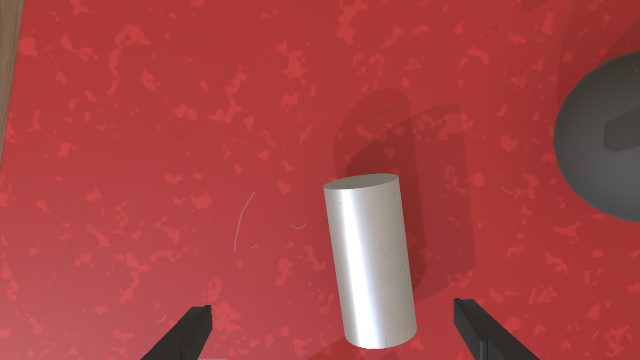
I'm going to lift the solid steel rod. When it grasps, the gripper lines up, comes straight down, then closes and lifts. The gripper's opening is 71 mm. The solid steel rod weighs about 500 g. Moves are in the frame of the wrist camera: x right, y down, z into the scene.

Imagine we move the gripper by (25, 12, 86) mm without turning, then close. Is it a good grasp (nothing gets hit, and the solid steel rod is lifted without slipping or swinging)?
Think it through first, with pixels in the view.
Open fingertips: (305, 290) and (456, 286)
Their height above the table: 14 mm
Way in: clear.
The fingers overlap it by 20 mm from their tips.
Width at the pads: 34 mm
Once gripped, the pads press on it about 10° from head-on.
Weight: about 500 g
Center of mass: (370, 257), 16 mm horizontally from the middle of where it's gripped
The pads can hold that.
Answer: Yes.

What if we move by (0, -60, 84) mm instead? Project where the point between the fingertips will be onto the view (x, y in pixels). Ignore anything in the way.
(327, 136)

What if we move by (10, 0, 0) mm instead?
(366, 313)
